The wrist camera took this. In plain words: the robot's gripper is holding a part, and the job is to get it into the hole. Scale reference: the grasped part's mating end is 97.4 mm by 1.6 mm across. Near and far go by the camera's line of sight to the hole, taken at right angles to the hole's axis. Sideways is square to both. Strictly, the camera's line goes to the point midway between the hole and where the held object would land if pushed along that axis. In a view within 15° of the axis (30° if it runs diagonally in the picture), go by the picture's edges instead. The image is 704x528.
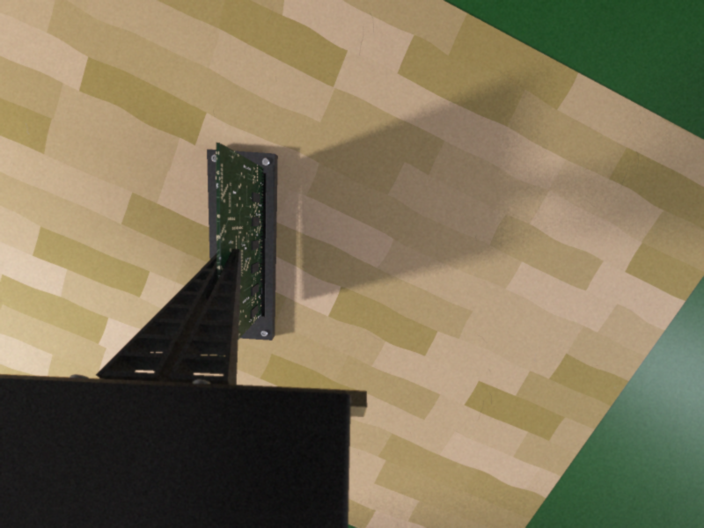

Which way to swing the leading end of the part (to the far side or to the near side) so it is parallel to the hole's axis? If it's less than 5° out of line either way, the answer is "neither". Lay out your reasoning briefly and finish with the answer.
If it were straight, the part would be seen about 19° from end-on
It's seen about 18° from end-on
Its back end leans 19 - 18 = 1° to the near side, so its leading end points to the far side
Answer: neither

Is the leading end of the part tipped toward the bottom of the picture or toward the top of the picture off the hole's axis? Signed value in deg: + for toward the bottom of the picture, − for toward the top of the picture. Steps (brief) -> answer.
Leading end at (261, 244)
50 mm back along its center line: (230, 253)
If it were straight, that would be at (228, 256)
The difference has a component of 2.2 px toward the top of the picture
At about 2.08 px/mm, that's 2.2 / 2.08 = 1.1 mm
Its back end leans asin(1.1 / 50) = 1° that way, so its leading end points toward the bottom of the picture
Answer: 1

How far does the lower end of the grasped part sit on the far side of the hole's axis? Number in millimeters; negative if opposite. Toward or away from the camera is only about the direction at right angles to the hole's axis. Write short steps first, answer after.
Leading end at (261, 244), hole at (263, 247)
Gap along the axis ≈ 4.7 mm
Pushed straight in, it lands at (263, 243)
Its miss has a component of 1.6 px to the near side
Scale that way ≈ 1.44 px/mm
Offset = 1.6 / 1.44 = 1.1 mm
Answer: -1.1

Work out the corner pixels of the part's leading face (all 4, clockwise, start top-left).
(261, 172), (263, 172), (261, 311), (258, 311)

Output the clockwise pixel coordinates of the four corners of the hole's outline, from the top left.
(262, 175), (265, 175), (264, 314), (261, 313)

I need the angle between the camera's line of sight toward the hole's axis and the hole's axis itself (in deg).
19

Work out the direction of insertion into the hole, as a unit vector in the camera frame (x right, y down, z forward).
[0.01, -0.19, 0.98]

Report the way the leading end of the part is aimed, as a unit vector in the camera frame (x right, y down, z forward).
[-0.01, -0.16, 0.99]

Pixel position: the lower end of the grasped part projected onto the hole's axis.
(261, 248)
